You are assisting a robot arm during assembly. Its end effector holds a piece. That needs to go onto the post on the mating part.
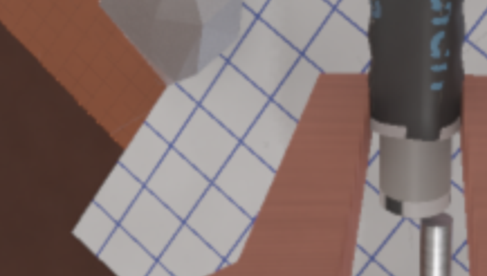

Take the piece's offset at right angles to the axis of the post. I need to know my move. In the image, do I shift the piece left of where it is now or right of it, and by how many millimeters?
Right of it, 3.3 mm
